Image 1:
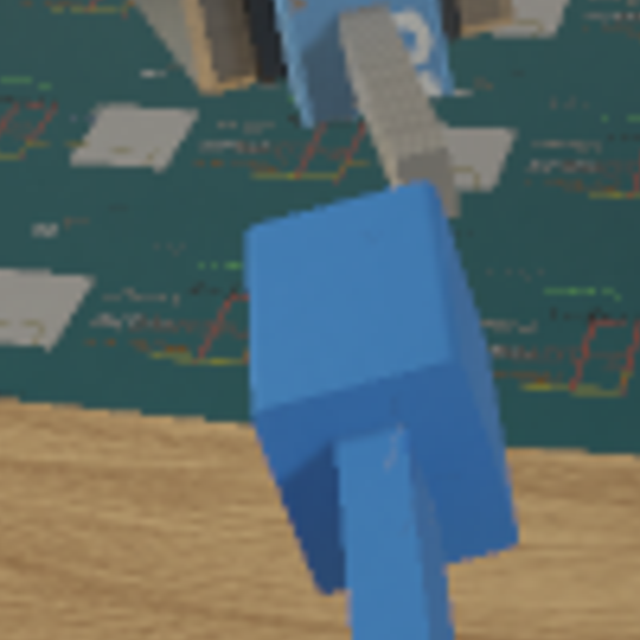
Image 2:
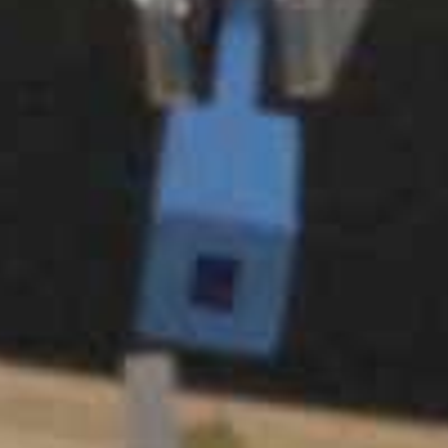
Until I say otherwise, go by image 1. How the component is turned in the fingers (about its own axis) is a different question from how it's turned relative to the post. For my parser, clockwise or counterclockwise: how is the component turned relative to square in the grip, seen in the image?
counterclockwise

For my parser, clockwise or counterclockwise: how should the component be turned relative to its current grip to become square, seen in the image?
clockwise

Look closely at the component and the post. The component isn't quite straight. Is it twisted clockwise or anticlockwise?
anticlockwise

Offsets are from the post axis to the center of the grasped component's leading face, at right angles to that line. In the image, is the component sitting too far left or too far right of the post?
Left

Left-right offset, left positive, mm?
5.8 mm

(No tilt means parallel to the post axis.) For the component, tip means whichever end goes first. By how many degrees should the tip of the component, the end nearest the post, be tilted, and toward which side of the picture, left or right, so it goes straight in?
7° to the left

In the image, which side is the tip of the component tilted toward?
Right

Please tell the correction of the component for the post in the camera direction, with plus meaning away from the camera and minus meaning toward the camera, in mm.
+2.3 mm
